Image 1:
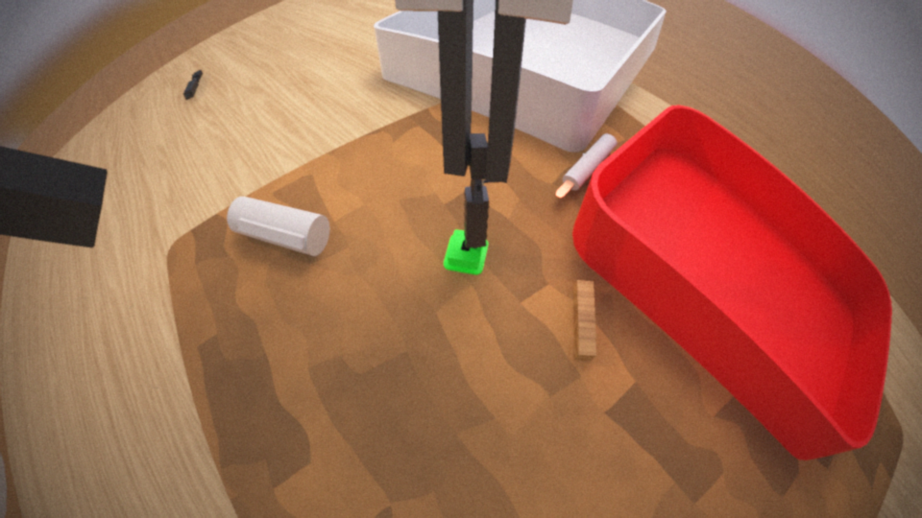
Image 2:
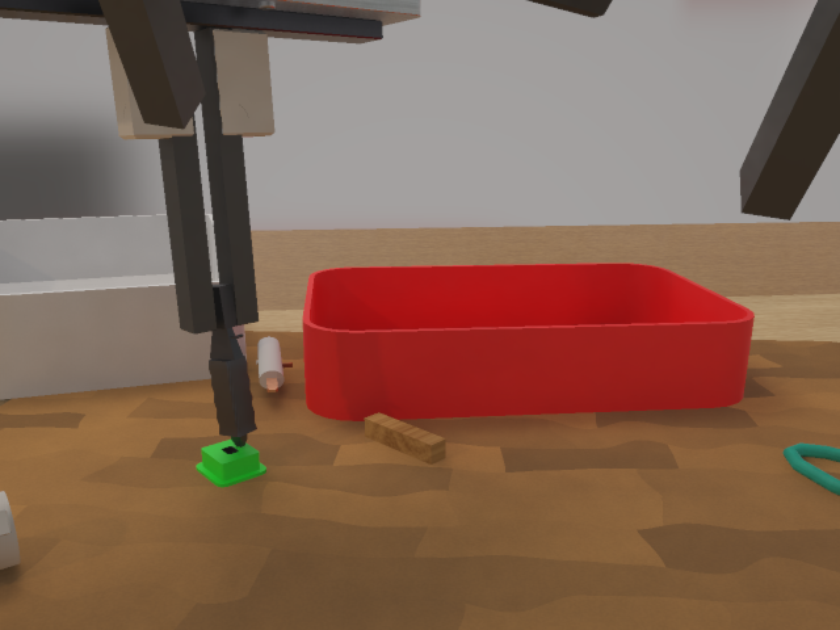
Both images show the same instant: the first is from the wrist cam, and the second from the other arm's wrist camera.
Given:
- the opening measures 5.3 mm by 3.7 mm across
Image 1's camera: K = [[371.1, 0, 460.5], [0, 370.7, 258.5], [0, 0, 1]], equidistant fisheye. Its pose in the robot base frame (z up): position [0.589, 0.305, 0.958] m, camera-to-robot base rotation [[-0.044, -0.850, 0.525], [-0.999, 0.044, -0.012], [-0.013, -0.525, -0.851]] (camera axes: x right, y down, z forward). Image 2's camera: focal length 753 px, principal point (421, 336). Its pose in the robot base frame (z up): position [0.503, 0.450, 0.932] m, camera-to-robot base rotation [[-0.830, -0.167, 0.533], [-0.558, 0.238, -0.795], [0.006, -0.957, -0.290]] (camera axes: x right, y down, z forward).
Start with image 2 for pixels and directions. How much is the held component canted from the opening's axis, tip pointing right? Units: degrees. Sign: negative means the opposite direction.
5
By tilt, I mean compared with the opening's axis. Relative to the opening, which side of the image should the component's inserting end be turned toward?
Left
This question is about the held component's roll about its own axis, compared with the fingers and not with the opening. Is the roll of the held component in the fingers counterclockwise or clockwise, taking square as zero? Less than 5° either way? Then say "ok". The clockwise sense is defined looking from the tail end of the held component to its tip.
Counterclockwise
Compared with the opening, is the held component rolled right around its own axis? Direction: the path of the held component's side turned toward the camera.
Yes
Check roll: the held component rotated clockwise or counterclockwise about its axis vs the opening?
Counterclockwise
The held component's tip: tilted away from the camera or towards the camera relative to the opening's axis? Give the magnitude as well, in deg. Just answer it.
7° towards
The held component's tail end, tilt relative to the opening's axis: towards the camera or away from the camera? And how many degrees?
7° away
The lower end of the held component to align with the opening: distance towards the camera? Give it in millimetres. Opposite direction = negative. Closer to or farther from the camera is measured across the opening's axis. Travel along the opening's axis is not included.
1.6
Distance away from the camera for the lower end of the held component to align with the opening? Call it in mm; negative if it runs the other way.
-1.6
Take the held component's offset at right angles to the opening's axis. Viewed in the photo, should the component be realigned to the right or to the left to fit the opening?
Left
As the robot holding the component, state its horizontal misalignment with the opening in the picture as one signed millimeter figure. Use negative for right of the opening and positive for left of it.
-3.4 mm
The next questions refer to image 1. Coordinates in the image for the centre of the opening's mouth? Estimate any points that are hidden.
(466, 245)
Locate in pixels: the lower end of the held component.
(474, 246)
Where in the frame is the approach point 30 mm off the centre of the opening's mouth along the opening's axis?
(466, 199)
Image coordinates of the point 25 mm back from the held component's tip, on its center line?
(476, 202)
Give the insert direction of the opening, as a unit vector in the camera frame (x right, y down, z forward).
[0.01, 0.52, 0.85]
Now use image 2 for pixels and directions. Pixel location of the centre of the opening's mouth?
(230, 450)
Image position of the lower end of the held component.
(240, 446)
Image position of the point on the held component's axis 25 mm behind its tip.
(229, 371)
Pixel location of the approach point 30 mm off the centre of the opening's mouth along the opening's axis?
(223, 362)
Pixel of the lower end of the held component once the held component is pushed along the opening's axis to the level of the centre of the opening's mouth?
(240, 447)
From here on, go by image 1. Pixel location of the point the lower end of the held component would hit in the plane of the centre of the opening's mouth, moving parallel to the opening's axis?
(474, 247)
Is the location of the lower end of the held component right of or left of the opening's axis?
Right
